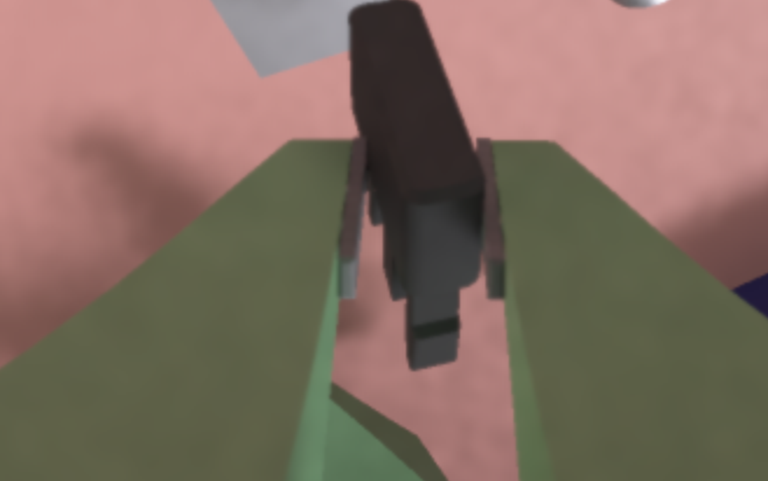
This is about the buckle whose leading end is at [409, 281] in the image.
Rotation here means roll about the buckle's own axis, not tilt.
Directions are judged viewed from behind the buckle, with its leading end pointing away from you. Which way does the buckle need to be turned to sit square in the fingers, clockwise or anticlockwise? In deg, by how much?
14.7° clockwise

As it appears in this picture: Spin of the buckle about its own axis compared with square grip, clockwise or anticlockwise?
Anticlockwise

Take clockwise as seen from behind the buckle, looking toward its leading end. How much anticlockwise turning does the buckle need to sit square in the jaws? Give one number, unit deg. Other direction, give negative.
-14.7
